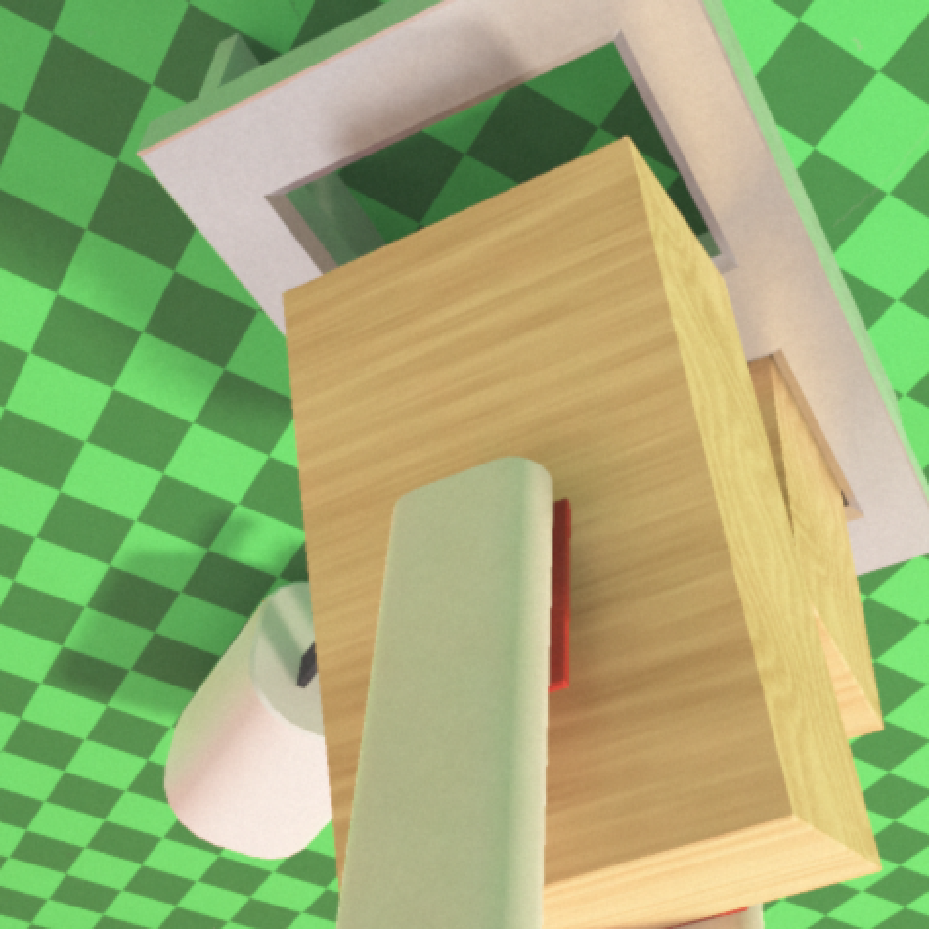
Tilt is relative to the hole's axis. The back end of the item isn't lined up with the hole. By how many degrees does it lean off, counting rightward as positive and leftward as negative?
+11.6°
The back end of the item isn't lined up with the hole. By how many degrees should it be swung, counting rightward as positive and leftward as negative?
-11.6°
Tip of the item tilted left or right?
Left
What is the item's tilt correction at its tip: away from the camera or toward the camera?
The tip needs 17.0° away from the camera.
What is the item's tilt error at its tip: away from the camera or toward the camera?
The tip is off by 17.0° toward the camera.
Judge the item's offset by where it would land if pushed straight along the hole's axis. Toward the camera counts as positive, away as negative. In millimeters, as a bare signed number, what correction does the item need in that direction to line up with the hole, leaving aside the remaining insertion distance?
-1
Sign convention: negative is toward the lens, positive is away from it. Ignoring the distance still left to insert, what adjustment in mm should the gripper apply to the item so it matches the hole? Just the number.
1
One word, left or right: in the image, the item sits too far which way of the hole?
right
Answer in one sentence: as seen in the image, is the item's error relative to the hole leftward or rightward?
Its error is rightward.
